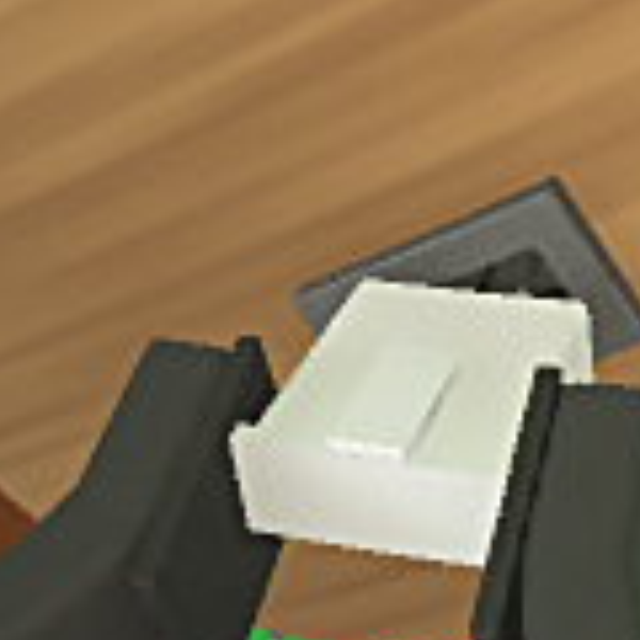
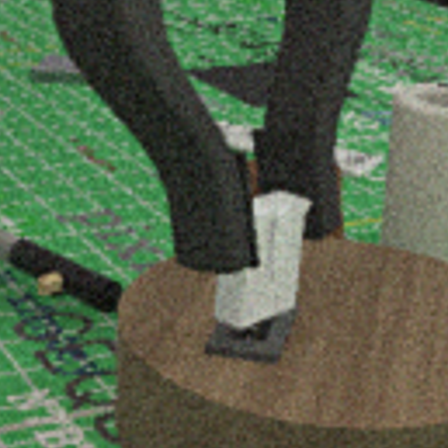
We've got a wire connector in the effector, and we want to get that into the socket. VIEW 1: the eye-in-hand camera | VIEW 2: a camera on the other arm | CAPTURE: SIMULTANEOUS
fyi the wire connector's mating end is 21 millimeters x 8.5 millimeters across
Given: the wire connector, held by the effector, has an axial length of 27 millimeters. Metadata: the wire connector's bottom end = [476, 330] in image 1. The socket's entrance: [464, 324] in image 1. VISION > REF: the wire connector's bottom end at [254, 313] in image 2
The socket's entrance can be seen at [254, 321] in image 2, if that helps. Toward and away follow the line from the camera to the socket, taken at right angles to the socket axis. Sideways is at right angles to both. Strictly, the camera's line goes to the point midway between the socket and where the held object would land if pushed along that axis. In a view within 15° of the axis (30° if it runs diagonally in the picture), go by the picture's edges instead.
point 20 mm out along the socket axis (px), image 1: [405, 446]
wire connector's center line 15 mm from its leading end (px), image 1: [423, 421]
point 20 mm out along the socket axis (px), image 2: [259, 244]
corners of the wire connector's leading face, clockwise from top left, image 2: [212, 318], [268, 297], [295, 308], [240, 330]
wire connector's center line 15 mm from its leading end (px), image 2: [260, 254]
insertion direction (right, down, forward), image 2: [0.01, 0.91, 0.41]
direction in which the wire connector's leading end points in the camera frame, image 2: [-0.03, 0.92, 0.38]
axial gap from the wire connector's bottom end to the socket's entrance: 3.4 mm
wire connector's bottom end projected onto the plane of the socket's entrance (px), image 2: [253, 326]
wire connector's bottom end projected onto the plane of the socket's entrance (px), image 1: [485, 311]
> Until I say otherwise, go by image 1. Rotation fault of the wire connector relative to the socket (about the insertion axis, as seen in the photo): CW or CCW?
CW
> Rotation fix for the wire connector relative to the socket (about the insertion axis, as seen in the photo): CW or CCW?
CCW
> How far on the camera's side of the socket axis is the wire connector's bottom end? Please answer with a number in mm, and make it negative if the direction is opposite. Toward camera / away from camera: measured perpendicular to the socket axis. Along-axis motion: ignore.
+2.3
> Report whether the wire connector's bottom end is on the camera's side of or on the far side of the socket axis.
camera's side
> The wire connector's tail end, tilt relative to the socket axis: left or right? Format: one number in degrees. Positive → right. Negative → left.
-2.6
